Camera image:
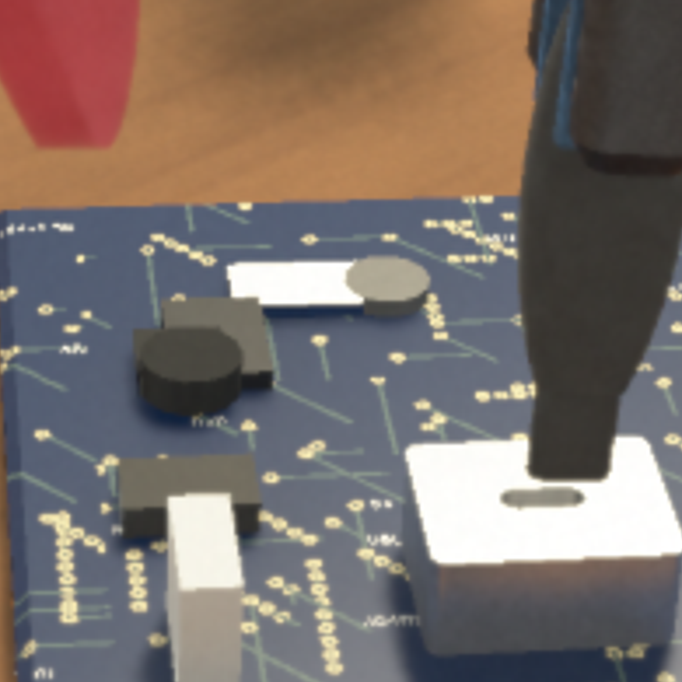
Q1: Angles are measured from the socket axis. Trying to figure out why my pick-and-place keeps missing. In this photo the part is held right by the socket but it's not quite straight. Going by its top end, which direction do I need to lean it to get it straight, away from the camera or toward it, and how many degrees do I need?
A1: Toward the camera, 7°
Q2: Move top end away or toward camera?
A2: toward
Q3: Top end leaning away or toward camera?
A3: away
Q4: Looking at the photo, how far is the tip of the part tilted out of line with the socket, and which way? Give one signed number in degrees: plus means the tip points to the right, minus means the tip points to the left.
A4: -2°
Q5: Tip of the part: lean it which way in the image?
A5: Right
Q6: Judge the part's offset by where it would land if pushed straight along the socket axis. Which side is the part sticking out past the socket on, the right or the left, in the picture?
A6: right
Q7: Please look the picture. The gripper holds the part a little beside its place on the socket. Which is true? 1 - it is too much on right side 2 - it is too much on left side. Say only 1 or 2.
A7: 1
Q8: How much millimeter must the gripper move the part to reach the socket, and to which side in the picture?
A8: 1.5 mm to the left
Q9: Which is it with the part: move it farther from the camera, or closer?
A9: Move it farther from the camera, 6.6 mm.
